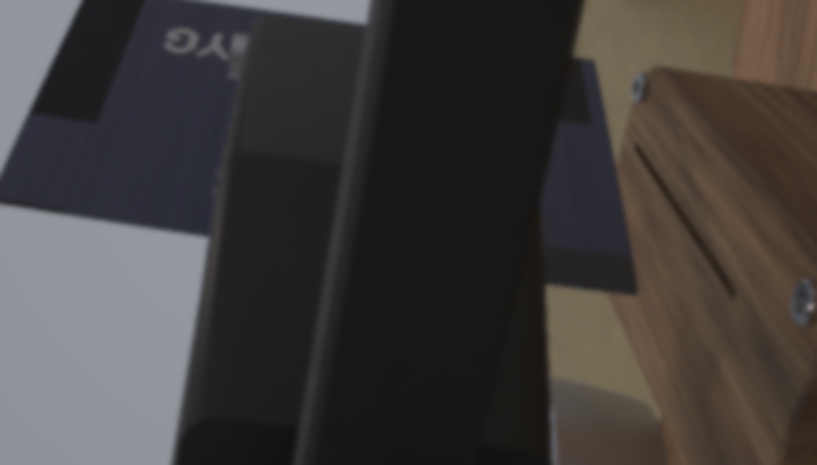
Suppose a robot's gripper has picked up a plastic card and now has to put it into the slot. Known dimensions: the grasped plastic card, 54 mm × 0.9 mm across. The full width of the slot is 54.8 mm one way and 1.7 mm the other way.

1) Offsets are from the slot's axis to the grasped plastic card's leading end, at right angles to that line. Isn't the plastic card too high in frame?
Yes
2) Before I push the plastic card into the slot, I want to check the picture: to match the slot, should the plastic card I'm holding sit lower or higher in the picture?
lower
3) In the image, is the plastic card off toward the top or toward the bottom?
Top
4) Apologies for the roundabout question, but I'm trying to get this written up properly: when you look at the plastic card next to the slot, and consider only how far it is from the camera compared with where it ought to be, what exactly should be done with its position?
Move it farther from the camera
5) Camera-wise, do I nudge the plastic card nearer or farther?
farther
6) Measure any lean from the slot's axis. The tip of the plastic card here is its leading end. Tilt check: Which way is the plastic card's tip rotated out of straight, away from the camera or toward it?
The tip is rotated 2° toward the camera.
